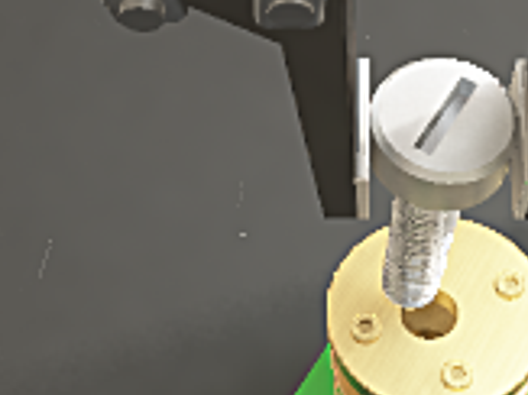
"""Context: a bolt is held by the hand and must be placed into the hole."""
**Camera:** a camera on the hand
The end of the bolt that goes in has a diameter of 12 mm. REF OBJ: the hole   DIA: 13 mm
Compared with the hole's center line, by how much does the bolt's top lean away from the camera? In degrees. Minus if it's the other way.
-5
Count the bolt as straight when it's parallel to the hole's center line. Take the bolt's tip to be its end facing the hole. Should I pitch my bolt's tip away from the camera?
No.
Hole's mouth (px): (429, 313)
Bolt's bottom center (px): (409, 283)
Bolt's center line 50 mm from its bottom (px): (437, 155)
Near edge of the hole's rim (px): (427, 339)
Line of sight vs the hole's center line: 28°
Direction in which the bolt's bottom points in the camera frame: [-0.06, 0.42, 0.91]
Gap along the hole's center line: 12.3 mm
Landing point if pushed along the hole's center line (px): (408, 311)
